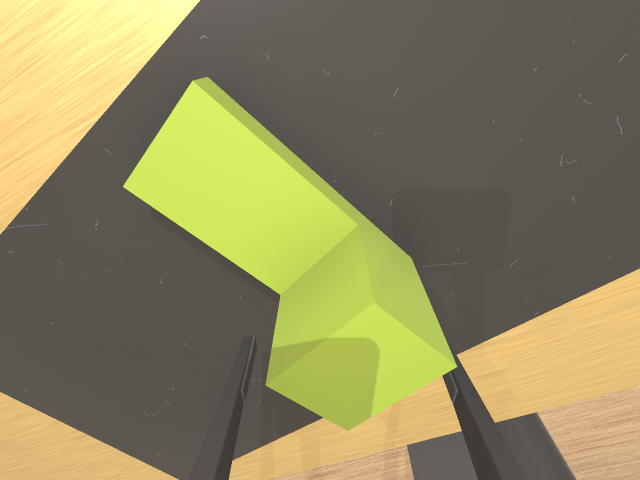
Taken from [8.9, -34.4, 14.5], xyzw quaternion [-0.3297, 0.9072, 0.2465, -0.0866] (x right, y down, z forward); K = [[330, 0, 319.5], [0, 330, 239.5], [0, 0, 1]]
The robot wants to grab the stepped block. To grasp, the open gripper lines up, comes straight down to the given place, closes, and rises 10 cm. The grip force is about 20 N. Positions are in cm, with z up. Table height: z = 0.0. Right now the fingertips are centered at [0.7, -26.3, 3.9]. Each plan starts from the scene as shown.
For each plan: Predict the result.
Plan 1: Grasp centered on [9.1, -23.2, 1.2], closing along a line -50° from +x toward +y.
A finger hits the stepped block on the way in.
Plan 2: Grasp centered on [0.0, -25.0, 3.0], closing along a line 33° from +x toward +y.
It slips out as the fingers close.
